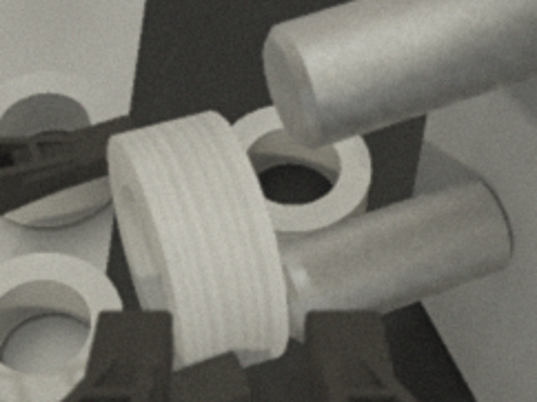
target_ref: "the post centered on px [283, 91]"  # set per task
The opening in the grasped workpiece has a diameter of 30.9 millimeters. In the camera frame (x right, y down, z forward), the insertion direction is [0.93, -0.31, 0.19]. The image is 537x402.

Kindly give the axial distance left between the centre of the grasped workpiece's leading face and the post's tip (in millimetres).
12.9
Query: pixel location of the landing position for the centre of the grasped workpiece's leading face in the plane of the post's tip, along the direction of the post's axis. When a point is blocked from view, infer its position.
x=302, y=213
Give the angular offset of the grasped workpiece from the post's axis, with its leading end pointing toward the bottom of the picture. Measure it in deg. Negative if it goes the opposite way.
3
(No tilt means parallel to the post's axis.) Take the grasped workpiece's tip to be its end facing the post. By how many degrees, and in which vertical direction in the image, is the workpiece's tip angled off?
3° down
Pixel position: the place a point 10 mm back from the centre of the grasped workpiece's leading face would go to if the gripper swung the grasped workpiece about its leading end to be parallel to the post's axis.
x=194, y=250
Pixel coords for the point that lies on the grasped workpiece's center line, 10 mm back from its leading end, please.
x=193, y=247
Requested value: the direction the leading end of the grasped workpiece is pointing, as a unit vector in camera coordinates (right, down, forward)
[0.94, -0.26, 0.22]
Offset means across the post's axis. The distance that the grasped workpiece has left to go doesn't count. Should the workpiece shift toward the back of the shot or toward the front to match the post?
Toward the front
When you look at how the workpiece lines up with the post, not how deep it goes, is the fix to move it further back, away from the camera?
No
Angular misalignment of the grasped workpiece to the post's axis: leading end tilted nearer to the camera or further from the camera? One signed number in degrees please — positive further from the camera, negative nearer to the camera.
2
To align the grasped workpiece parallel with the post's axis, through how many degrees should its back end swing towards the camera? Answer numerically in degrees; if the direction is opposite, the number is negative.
-2
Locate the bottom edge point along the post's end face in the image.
x=300, y=143
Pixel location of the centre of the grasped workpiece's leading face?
x=242, y=234
